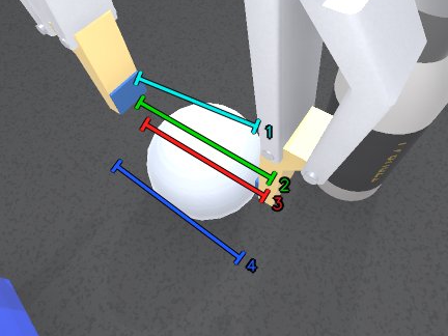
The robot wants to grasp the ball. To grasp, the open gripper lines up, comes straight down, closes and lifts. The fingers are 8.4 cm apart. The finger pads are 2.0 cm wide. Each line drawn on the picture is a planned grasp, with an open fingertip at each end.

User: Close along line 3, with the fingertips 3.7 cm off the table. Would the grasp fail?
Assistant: No.
